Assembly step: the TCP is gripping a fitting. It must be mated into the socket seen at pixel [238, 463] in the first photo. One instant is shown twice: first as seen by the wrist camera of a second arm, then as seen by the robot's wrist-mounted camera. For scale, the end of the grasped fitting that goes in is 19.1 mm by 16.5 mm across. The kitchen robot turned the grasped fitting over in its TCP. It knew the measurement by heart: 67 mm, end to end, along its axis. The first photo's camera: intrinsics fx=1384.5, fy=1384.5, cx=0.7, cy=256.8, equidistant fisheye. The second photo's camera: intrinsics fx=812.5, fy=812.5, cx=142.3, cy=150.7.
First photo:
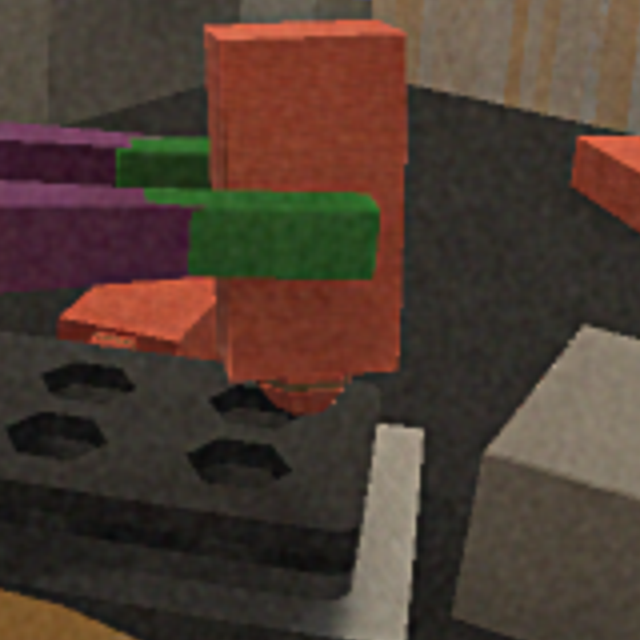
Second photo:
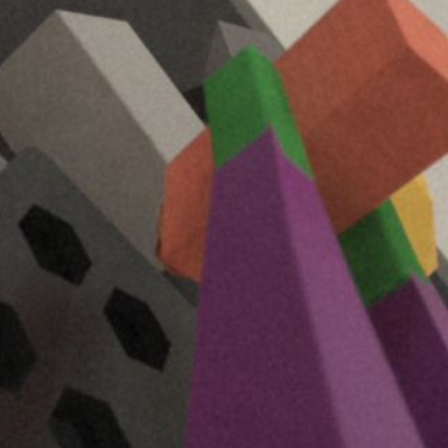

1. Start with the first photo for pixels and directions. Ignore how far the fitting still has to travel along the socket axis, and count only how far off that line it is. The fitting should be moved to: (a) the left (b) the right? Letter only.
a
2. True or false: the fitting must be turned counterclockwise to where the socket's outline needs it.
False
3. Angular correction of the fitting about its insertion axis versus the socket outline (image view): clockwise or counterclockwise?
clockwise
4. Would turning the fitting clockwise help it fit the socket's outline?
Yes.
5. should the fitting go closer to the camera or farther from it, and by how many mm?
closer to the camera, 4 mm
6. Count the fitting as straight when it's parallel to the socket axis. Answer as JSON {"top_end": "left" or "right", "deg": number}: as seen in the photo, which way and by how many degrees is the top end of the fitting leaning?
{"top_end": "left", "deg": 5}
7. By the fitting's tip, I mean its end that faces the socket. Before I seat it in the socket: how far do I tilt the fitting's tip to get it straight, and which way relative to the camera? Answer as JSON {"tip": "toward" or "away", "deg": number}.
{"tip": "away", "deg": 4}
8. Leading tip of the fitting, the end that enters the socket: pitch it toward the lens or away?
Away
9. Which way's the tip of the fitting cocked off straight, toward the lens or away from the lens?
Toward
